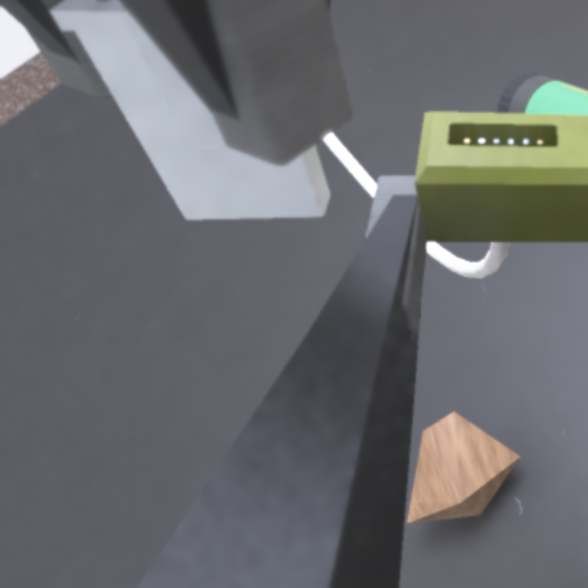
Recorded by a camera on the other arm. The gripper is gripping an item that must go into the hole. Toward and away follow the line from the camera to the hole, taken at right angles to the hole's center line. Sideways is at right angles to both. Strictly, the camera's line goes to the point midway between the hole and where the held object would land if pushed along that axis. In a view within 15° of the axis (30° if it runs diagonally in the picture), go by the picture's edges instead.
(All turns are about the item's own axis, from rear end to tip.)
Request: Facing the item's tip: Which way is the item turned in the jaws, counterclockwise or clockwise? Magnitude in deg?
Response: clockwise, 30°

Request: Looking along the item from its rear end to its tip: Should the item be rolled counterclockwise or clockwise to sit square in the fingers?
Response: clockwise

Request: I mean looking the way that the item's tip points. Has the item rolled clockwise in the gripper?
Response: no
